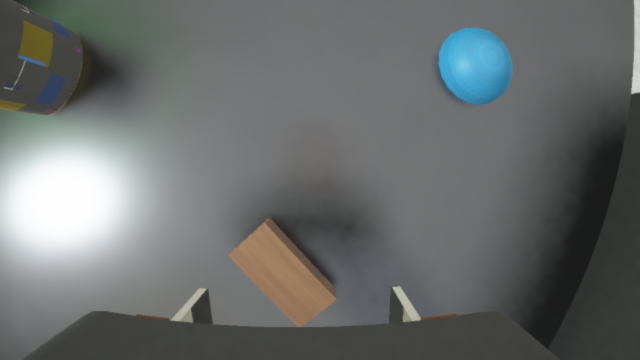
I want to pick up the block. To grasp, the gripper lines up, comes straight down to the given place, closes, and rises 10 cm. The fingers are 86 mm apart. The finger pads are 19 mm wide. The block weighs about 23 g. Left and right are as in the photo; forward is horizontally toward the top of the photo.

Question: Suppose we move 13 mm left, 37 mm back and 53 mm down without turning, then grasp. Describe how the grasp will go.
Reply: It slips out as the fingers close.
